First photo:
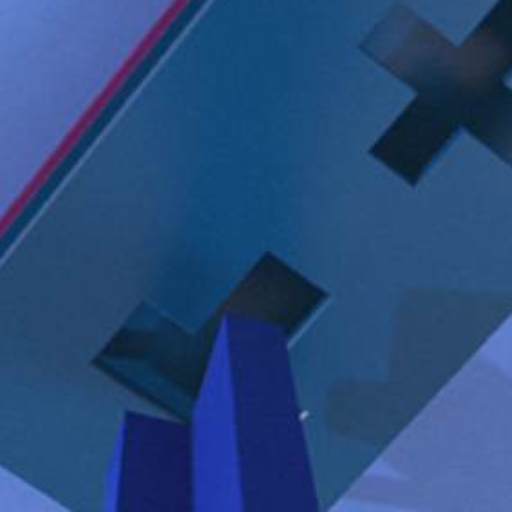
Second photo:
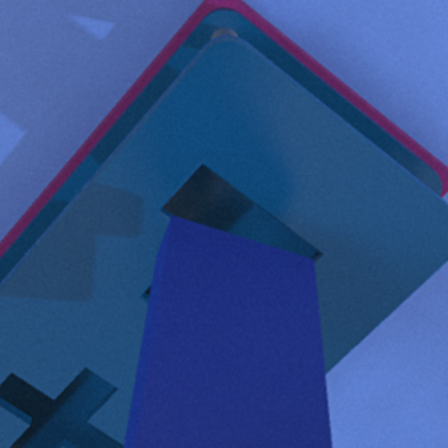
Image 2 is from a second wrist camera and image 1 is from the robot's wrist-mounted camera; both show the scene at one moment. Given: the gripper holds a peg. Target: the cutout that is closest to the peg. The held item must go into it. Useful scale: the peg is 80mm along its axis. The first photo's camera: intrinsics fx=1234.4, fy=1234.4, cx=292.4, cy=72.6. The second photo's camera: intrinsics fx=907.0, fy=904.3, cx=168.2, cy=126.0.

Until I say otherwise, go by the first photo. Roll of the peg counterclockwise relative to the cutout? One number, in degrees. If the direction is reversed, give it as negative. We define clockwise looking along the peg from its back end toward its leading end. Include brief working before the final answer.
Across its leading end, its midline runs from [141, 381] to [308, 422]
Matched to the cutout, that would run from [156, 353] to [294, 448]
So it's rolled about 21° counterclockwise
Final answer: 21
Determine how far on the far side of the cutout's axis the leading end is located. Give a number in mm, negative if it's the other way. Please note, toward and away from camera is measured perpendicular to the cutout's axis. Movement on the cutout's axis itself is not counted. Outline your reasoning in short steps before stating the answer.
The first photo: leading end at [226, 401], cutout at [235, 347]
The second photo: leading end at [219, 290], cutout at [212, 262]
Let g be the gap along the axis, d the offset away from the first photo's camera, and s the offset to the right in the first photo
s ≈ -0.9 mm
In the first photo it looks 6.7 mm out along the axis: 0.49 g + 0.87 d = 6.7
In the second photo it looks 4.6 mm out along the axis: 0.5 g - 0.86 d - 0.08 s = 4.6
Solving: g = 11.3 mm, d = 1.3 mm
Final answer: 1.3
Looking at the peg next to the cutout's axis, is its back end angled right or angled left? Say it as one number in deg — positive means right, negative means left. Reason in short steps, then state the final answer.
Leading end at [226, 401]
20 mm back along its center line: [232, 485]
If it were straight, that would be at [221, 500]
The difference has a component of 9.8 px right
At about 9.08 px/mm, that's 9.8 / 9.08 = 1.1 mm
Its back end leans asin(1.1 / 20) = 3° that way, so its leading end points left
Final answer: 3
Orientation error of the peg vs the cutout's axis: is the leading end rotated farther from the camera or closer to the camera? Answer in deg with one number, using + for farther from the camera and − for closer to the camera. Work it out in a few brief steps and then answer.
If it were straight, the peg would be seen about 32° from end-on
It's seen about 27° from end-on
Its back end leans 32 - 27 = 5° closer to the camera, so its leading end points farther from the camera
Final answer: 5
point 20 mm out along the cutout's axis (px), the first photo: [232, 431]
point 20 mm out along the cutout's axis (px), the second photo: [214, 327]
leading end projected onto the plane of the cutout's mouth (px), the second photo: [217, 256]
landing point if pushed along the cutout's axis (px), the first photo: [228, 356]
